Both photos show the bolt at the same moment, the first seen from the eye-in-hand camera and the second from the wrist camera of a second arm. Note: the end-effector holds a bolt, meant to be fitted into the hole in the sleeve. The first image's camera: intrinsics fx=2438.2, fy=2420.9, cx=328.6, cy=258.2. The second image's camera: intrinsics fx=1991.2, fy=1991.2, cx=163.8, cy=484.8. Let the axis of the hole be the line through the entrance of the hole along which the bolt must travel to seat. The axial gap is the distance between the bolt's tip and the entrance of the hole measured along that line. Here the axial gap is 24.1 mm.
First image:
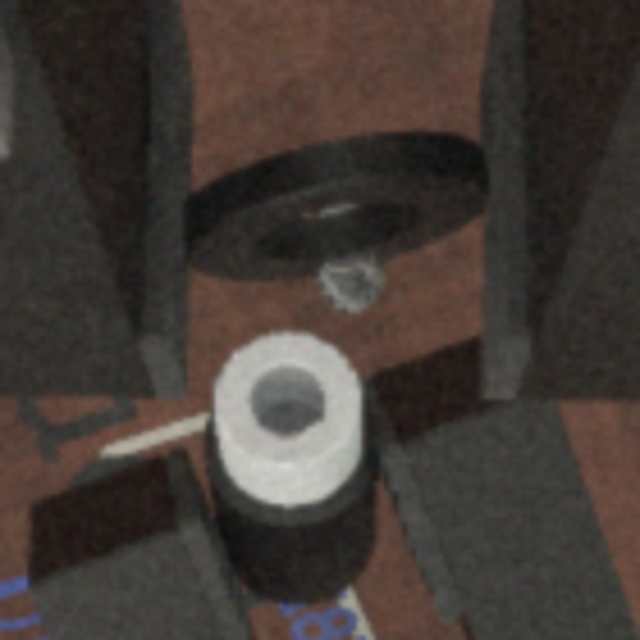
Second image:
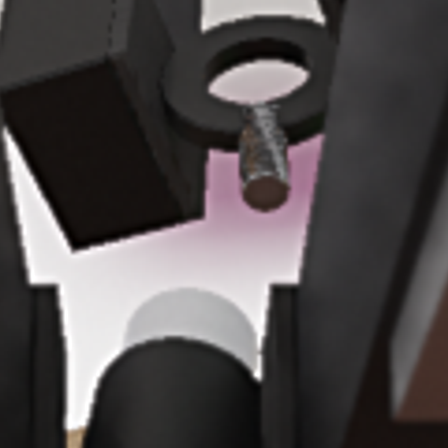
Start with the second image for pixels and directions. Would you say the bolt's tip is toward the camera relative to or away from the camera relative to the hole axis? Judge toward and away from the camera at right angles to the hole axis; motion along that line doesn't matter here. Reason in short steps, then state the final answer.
The second image: tip at (265, 193), hole at (191, 343)
The first image: tip at (352, 280), hole at (287, 397)
Let g be the gap along the axis, d the offset away from the second image's camera, and s the offset to the right in the second image
s ≈ 4.8 mm
In the second image it looks 15.6 mm out along the axis: 0.56 g - 0.83 d + 0.02 s = 15.6
In the first image it looks 8.2 mm out along the axis: 0.37 g + 0.87 d + 0.34 s = 8.2
Solving: g = 23.8 mm, d = -2.6 mm
Answer: Toward
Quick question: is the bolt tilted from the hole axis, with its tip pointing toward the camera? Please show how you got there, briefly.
Tip at (265, 193)
20 mm back along its center line: (257, 76)
If it were straight, that would be at (277, 101)
The difference has a component of 23.3 px toward the camera
At about 8.67 px/mm, that's 23.3 / 8.67 = 2.7 mm
Its back end leans asin(2.7 / 20) = 8° that way, so its tip points away from the camera
Answer: No
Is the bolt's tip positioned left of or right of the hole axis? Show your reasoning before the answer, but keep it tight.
Tip at (265, 193), hole at (191, 343)
Gap along the axis ≈ 24.1 mm
Pushed straight in, it lands at (248, 327)
Its miss has a component of 54.2 px right
Scale that way ≈ 11.25 px/mm
Offset = 54.2 / 11.25 = 4.8 mm
Answer: Right
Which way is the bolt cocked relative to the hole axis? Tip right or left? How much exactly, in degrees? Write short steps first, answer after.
Tip at (265, 193)
20 mm back along its center line: (257, 76)
If it were straight, that would be at (277, 101)
The difference has a component of 23.4 px left
At about 9.48 px/mm, that's 23.4 / 9.48 = 2.5 mm
Its back end leans asin(2.5 / 20) = 7° that way, so its tip points right
Answer: 7 deg right
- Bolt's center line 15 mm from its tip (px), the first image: (339, 226)
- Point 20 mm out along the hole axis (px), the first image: (279, 300)
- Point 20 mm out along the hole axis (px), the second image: (210, 230)
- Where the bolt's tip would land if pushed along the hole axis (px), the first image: (353, 399)
